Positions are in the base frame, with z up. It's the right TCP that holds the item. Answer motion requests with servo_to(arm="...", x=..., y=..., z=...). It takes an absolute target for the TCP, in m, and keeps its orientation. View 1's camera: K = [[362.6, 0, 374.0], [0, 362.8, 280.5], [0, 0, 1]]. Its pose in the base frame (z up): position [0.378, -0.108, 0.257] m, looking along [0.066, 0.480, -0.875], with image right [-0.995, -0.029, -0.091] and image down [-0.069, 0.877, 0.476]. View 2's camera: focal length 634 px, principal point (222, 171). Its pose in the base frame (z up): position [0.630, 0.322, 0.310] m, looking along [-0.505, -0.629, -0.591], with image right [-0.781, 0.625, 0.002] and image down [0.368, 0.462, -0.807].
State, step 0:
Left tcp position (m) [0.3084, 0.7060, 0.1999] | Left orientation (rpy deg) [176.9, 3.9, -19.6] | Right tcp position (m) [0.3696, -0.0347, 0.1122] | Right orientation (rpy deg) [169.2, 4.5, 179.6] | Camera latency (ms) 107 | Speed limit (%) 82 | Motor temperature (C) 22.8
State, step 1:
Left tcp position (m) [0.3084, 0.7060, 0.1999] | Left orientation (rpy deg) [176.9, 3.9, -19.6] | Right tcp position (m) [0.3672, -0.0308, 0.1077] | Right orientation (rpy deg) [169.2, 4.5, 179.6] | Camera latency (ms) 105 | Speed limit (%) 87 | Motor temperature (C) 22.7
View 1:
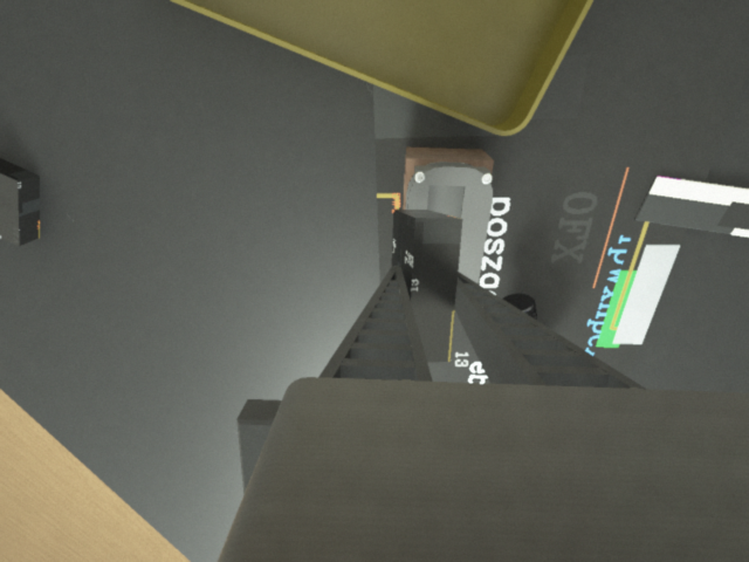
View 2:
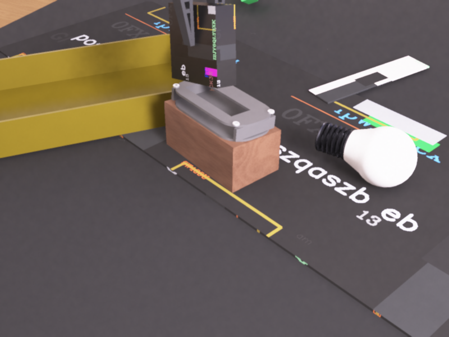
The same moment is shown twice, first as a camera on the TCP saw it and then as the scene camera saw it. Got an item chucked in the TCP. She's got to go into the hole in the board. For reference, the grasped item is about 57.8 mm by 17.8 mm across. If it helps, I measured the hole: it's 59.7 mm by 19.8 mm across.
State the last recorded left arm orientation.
[176.9, 3.9, -19.6]
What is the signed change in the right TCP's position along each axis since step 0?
[-0.0024, 0.0039, -0.0045]
